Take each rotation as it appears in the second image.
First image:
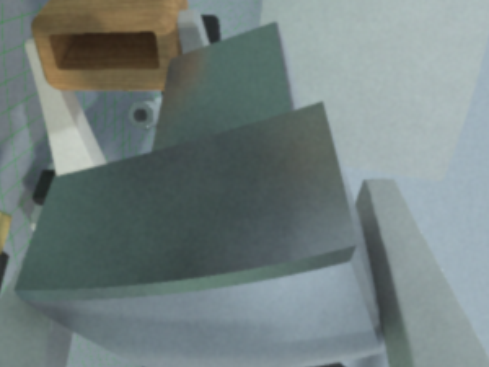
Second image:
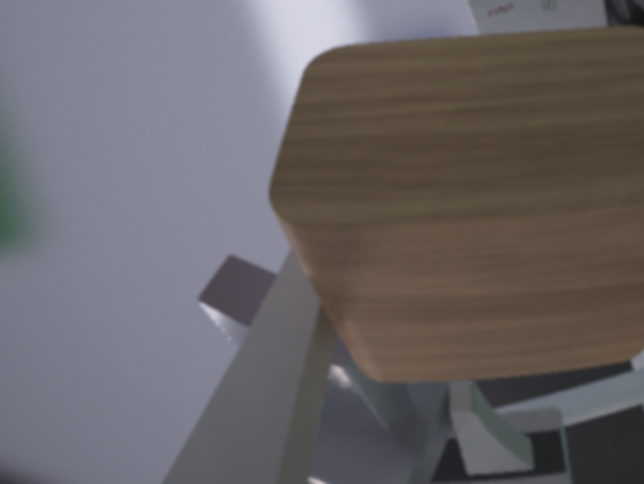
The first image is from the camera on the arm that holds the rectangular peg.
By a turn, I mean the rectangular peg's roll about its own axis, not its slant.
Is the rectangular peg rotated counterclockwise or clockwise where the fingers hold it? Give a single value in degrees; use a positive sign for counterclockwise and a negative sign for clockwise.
-22
